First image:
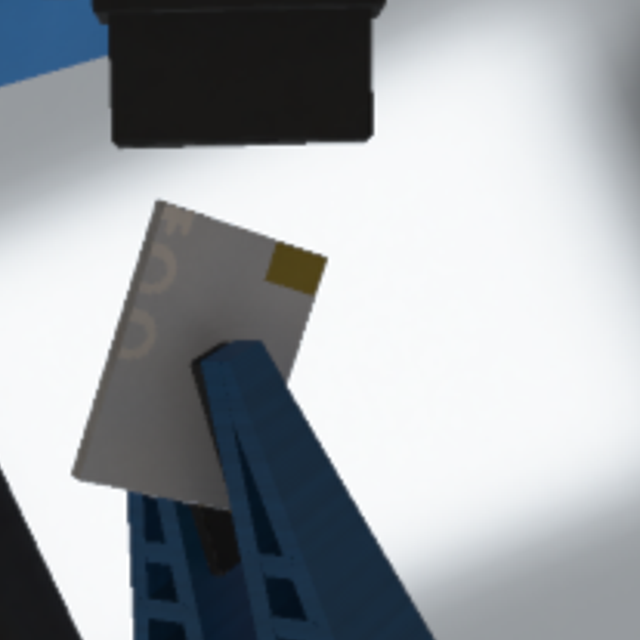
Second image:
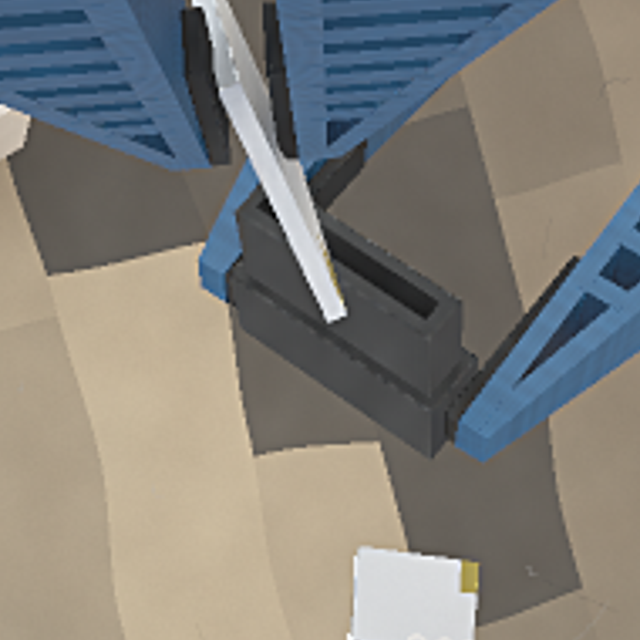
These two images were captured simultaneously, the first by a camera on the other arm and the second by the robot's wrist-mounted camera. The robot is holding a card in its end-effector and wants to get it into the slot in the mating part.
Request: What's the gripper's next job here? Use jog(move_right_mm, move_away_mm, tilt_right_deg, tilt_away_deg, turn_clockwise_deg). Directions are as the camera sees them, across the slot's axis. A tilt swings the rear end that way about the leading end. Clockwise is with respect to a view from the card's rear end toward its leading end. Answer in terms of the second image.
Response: jog(3.4, 3.7, 14, -14, -36)
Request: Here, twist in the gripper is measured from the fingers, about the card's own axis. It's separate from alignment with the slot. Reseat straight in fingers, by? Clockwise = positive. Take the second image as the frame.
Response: +10°
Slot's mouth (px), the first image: [242, 144]
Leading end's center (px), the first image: [245, 228]
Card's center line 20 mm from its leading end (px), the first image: [192, 396]
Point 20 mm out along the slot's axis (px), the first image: [247, 327]
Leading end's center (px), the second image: [314, 242]
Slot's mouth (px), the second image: [346, 254]
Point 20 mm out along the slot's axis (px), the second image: [337, 149]
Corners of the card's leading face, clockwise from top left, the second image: [284, 174], [301, 167], [347, 315], [328, 323]
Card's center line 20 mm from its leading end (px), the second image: [250, 103]
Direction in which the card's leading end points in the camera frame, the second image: [0.34, 0.49, 0.80]
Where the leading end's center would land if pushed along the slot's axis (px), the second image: [319, 286]
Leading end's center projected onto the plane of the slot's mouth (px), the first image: [243, 147]
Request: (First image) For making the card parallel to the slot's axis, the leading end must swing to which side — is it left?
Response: Yes
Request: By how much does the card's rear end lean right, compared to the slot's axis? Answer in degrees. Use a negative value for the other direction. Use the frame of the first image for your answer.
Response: -19
